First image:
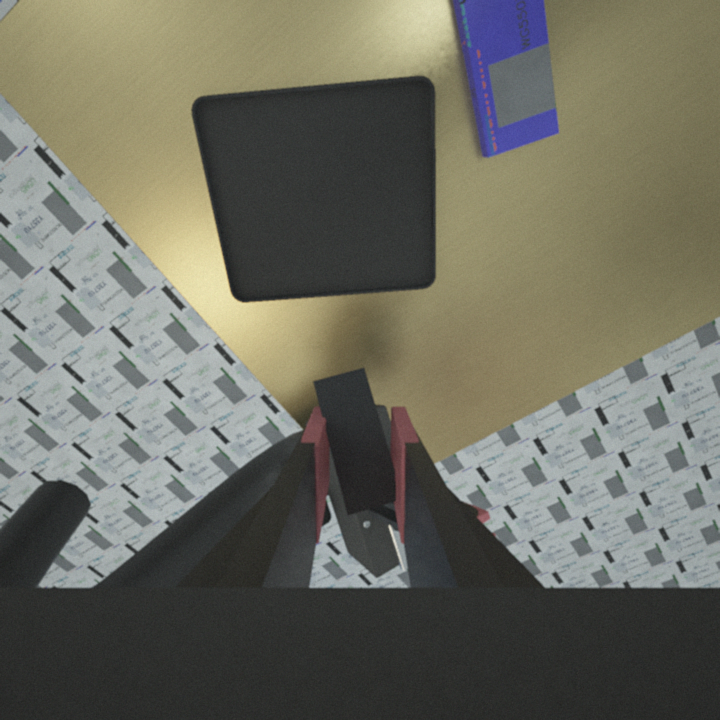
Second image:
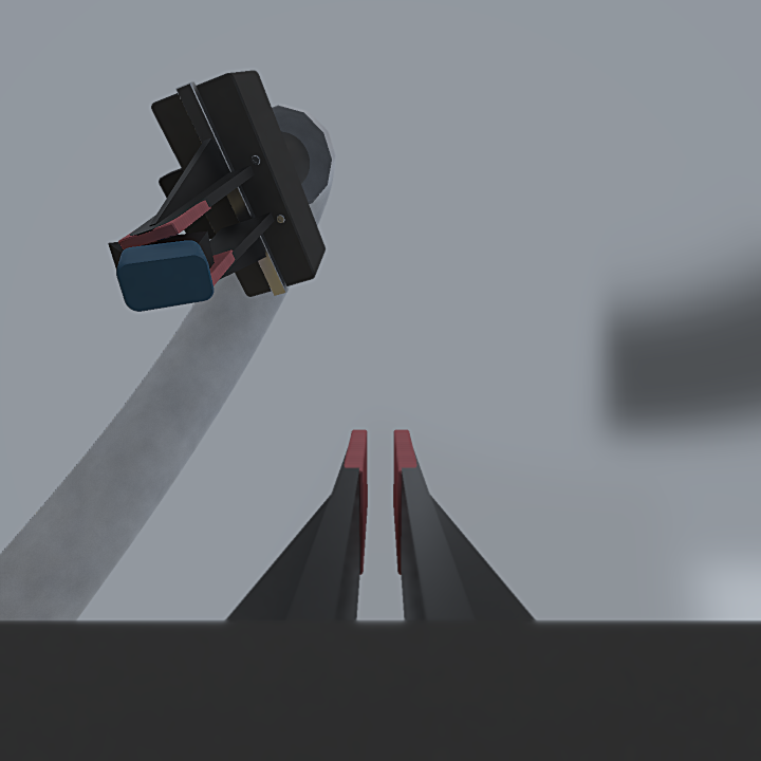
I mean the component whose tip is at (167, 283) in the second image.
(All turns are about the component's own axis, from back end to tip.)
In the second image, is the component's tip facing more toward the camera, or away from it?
Toward
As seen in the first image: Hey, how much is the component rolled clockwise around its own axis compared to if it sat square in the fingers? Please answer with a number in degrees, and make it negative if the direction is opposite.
-16
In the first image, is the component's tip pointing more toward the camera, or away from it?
Away
